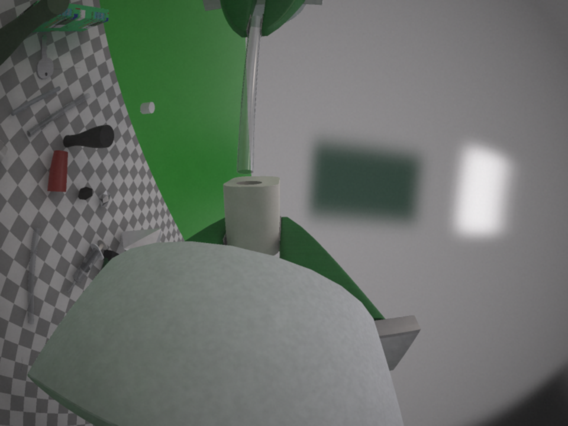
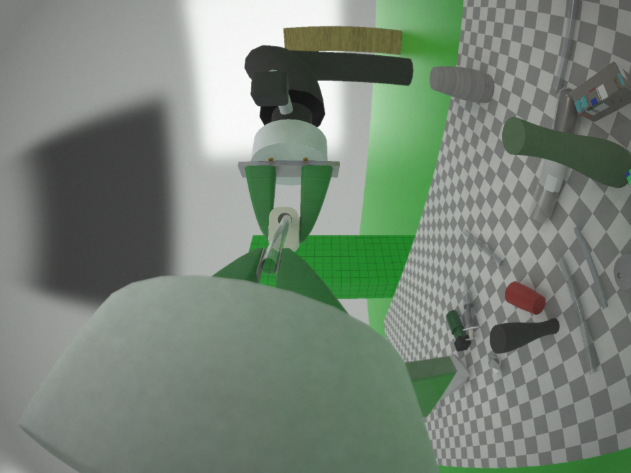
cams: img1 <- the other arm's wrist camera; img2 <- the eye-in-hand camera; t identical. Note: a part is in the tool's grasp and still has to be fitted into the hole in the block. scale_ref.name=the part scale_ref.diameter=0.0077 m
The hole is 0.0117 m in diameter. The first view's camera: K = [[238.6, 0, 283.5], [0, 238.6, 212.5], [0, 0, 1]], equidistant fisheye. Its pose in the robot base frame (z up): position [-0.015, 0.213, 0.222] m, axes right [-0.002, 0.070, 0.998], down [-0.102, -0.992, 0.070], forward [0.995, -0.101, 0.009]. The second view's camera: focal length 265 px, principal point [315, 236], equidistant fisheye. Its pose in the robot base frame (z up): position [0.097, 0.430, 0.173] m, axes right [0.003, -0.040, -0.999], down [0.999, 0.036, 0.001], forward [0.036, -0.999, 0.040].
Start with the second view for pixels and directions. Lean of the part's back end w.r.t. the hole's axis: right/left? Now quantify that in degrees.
Right, 1°

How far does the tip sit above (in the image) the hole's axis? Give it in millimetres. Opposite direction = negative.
-1.2

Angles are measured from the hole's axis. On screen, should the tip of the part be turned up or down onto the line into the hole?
down

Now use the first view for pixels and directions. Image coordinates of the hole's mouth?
[249, 182]

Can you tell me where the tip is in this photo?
[245, 171]

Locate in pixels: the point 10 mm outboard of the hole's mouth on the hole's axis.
[248, 160]

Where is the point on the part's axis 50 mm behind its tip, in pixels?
[250, 81]

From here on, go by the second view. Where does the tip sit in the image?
[286, 219]

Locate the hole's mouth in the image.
[284, 219]

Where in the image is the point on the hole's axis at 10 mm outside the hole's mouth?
[283, 217]

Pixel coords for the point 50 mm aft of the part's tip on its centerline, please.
[280, 234]

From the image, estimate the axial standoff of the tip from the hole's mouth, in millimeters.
4.8 mm

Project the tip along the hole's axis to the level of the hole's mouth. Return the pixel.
[287, 221]

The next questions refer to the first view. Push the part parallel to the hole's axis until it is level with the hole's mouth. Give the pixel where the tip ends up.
[245, 182]
